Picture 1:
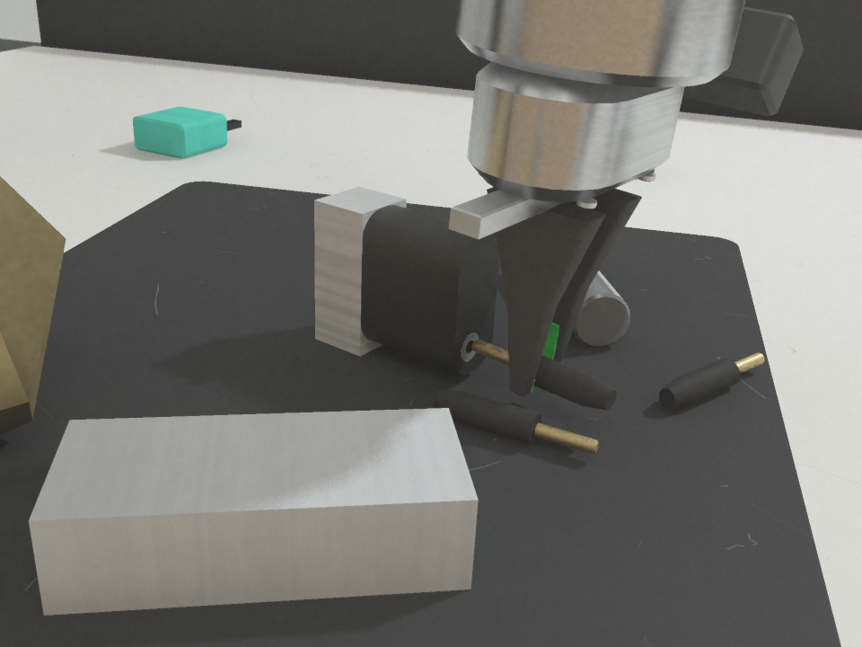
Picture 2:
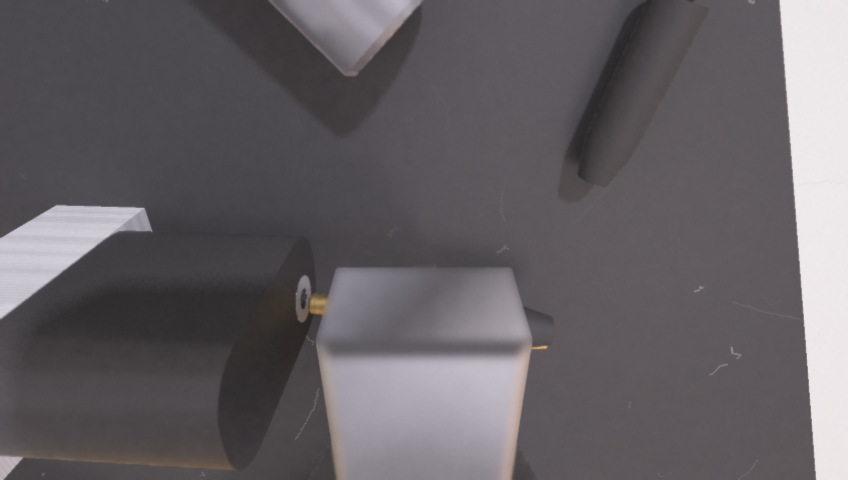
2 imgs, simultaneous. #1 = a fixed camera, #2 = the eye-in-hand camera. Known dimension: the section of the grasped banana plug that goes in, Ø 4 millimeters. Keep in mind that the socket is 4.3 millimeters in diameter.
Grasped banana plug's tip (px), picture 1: (474, 344)
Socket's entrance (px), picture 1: (469, 347)
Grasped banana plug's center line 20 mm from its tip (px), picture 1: (527, 366)
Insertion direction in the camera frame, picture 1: [-0.80, -0.28, 0.53]
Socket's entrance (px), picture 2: (303, 298)
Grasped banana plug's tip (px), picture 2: (309, 302)
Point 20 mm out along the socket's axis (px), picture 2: (401, 302)
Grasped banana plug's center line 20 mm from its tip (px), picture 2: (408, 314)
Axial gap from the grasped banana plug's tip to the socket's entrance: 1.7 mm
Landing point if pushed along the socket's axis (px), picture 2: (301, 302)
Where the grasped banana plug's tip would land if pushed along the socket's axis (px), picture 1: (470, 342)

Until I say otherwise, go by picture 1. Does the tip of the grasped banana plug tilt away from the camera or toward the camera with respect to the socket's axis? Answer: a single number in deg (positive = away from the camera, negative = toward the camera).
+5

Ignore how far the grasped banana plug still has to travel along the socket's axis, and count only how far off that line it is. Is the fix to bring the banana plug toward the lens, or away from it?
Away from the lens, 0.6 mm.

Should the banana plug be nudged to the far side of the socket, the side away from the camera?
Yes

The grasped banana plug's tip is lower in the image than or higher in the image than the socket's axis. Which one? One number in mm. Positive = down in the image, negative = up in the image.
-1.2

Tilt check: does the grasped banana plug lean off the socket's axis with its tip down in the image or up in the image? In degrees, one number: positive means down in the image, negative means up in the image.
-2

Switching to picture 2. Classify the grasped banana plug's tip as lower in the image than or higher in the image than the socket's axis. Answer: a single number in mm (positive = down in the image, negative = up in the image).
+0.8

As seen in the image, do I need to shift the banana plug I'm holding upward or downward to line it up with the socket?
upward
